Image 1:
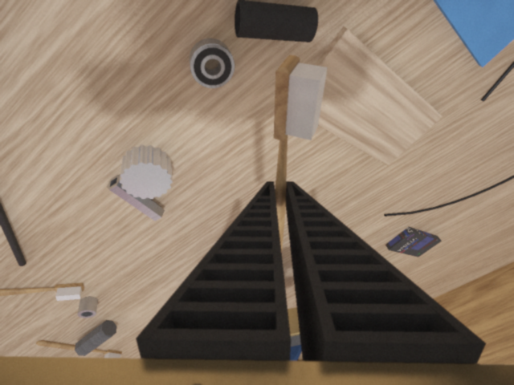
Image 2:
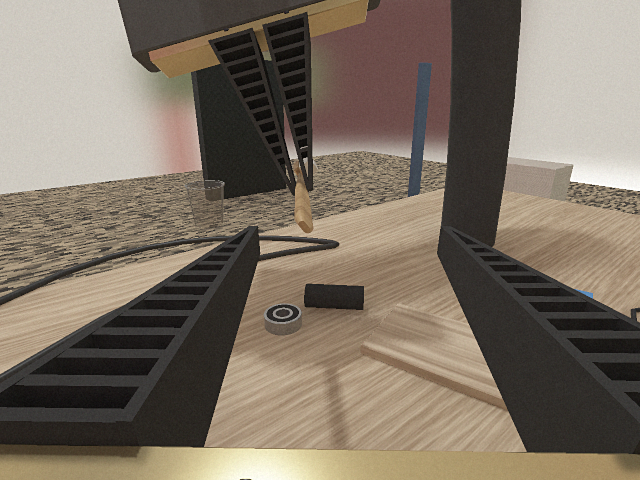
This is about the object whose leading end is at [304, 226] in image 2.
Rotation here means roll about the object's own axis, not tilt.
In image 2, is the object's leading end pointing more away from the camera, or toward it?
Toward

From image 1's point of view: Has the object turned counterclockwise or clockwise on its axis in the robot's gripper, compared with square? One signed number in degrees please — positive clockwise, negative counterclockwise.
22

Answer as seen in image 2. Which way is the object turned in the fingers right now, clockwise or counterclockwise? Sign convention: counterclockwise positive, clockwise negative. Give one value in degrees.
22
